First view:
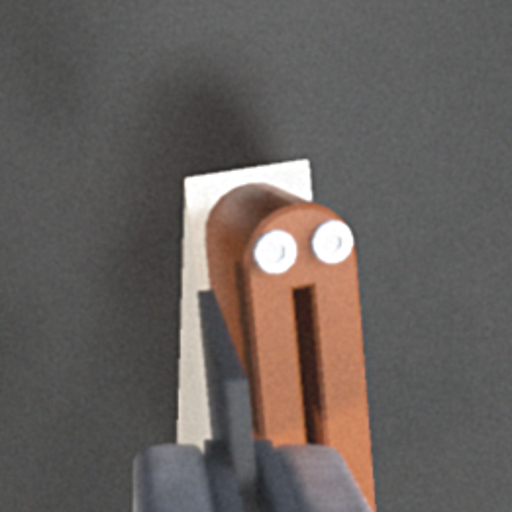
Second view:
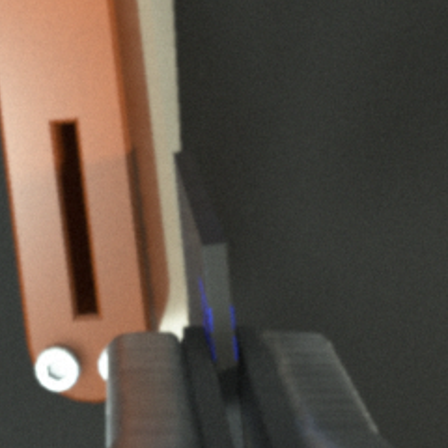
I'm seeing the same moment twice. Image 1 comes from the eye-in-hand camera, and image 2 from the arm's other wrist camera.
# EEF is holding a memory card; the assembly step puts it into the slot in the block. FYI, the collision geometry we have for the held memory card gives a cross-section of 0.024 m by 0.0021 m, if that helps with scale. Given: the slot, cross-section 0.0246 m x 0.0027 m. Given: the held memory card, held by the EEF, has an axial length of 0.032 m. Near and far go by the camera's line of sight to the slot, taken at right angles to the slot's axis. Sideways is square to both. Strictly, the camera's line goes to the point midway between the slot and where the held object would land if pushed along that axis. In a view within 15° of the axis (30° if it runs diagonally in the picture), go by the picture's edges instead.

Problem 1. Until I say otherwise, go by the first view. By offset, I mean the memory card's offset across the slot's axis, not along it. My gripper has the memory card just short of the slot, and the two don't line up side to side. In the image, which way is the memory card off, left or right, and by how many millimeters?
Left, 14.7 mm
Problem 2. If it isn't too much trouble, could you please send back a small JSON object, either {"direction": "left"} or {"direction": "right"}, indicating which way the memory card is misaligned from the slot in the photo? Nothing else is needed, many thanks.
{"direction": "left"}
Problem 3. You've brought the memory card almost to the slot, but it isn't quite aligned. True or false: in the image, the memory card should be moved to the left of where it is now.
False
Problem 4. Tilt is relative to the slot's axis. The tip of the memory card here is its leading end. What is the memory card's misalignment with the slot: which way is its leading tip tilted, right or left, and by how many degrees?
Right, 11 degrees
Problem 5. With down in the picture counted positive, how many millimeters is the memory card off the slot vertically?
-1.9 mm
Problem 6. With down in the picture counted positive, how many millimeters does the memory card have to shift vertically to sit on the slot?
1.9 mm
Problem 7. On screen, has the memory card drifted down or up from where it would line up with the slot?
Up
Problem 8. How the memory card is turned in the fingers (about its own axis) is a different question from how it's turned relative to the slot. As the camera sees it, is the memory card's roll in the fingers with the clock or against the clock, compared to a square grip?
against the clock
